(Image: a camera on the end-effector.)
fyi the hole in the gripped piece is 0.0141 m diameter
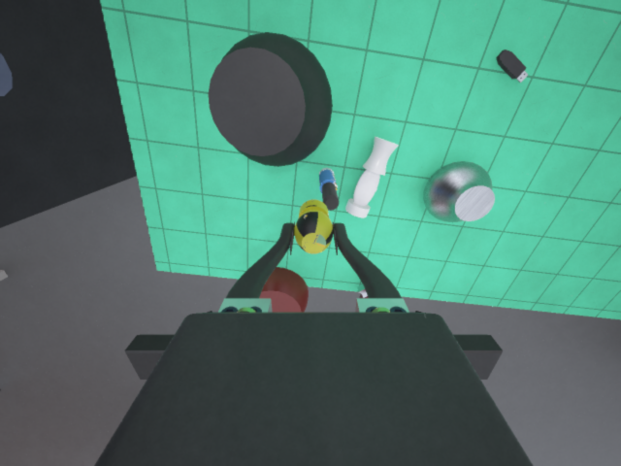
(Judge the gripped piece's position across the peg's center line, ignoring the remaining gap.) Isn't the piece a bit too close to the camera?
Yes
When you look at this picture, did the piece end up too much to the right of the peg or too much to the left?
left
